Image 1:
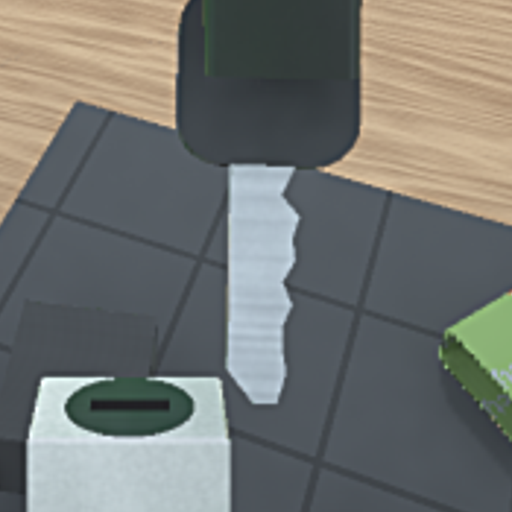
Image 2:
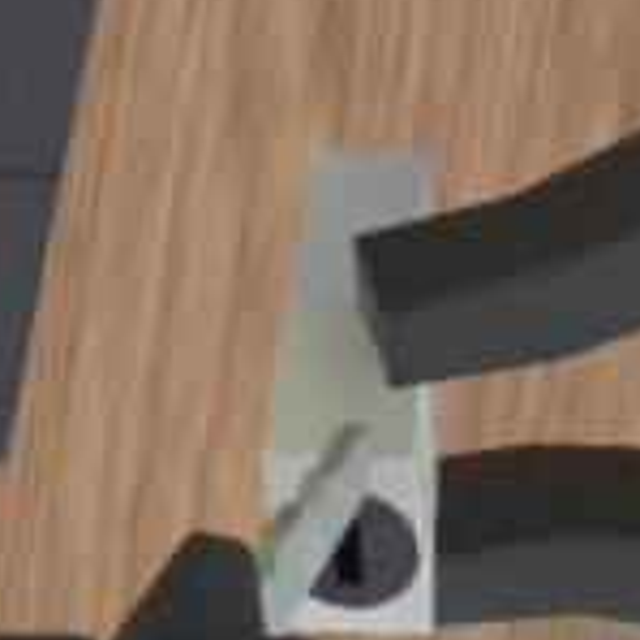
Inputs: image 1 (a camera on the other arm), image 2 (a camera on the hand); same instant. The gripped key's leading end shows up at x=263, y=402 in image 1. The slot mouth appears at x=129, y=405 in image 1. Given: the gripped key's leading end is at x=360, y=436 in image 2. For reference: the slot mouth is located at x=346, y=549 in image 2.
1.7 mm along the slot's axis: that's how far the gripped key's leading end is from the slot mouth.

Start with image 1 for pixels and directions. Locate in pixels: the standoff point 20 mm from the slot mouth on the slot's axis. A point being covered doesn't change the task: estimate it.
x=129, y=217
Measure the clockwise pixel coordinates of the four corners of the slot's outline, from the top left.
x=91, y=399, x=169, y=399, x=169, y=411, x=89, y=411
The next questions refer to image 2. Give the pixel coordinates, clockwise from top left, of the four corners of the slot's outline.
x=327, y=512, x=356, y=512, x=365, y=585, x=336, y=585
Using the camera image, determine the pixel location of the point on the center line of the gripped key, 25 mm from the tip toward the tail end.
x=239, y=628
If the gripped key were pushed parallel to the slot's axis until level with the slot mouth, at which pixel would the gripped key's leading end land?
x=361, y=424
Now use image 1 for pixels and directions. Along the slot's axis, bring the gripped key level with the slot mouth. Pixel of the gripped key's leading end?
x=263, y=418
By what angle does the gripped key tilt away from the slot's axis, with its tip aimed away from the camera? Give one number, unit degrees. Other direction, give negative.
-19
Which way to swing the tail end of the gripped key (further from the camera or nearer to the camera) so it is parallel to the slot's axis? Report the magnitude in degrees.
nearer, 19°
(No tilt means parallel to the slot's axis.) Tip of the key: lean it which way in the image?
Right
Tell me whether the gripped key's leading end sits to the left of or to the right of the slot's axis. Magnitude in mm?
right, 13.9 mm
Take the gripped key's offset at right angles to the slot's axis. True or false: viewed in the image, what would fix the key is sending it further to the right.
False
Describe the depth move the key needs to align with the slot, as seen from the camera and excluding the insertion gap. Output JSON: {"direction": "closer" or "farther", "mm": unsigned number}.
{"direction": "farther", "mm": 2.2}
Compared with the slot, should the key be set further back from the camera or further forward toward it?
Further back
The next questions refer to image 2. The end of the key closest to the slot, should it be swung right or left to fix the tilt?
It should be swung left.
